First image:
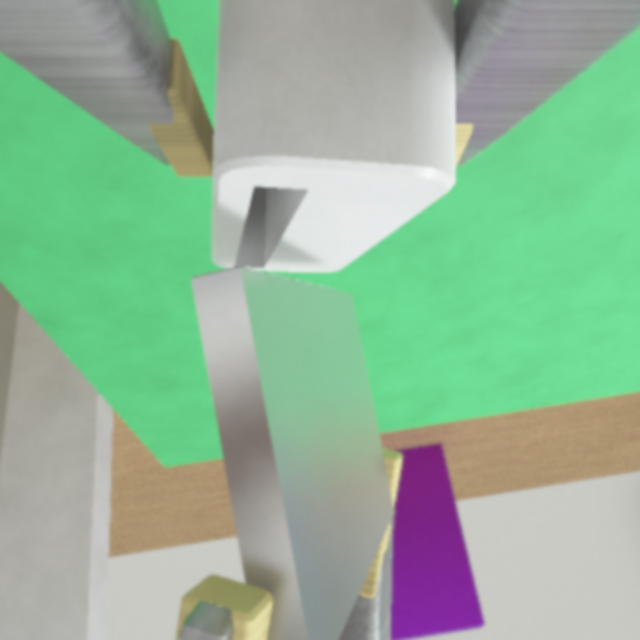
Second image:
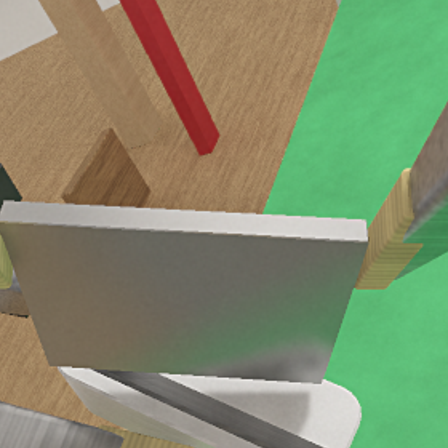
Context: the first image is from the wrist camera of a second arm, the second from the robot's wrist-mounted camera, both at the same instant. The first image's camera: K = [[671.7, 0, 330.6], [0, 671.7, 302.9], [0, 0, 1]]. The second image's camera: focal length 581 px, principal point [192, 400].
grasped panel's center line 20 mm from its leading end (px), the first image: [321, 424]
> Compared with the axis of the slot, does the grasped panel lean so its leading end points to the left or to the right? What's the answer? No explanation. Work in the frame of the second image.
left
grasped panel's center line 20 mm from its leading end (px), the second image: [183, 306]
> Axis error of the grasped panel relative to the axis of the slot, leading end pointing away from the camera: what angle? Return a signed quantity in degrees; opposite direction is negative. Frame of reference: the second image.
-10
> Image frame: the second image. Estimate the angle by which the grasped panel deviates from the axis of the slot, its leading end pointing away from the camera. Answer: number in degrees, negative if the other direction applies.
-10
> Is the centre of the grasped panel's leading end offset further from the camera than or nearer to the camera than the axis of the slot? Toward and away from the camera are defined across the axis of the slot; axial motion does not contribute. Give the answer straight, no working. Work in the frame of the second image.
further
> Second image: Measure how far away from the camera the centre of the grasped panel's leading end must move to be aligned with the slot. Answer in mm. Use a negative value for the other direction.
-7.3
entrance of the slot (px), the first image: [260, 239]
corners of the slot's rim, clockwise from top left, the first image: [253, 185], [309, 189], [264, 268], [233, 267]
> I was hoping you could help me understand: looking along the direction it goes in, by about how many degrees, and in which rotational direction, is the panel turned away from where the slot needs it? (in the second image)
23° counterclockwise
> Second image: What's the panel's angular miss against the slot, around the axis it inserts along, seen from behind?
23 degrees counterclockwise
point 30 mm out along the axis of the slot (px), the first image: [255, 438]
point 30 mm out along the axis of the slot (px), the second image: [188, 350]
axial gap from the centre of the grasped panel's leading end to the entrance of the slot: 7.8 mm
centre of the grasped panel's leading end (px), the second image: [184, 365]
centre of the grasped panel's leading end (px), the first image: [295, 287]
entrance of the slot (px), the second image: [200, 405]
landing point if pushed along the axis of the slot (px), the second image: [188, 379]
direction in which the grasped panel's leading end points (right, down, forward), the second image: [0.00, 0.53, 0.85]
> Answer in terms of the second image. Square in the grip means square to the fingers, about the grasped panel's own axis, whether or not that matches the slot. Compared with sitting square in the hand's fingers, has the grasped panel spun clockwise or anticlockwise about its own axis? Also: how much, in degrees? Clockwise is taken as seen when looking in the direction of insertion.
4 degrees clockwise
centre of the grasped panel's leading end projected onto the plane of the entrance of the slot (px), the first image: [296, 233]
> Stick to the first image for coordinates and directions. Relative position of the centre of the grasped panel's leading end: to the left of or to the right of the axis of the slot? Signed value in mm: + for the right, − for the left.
5.3
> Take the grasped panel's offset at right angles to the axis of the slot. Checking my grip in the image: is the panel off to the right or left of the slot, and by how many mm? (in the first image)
Right, 5.3 mm
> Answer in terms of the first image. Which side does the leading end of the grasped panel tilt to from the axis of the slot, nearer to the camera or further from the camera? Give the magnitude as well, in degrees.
0 degrees
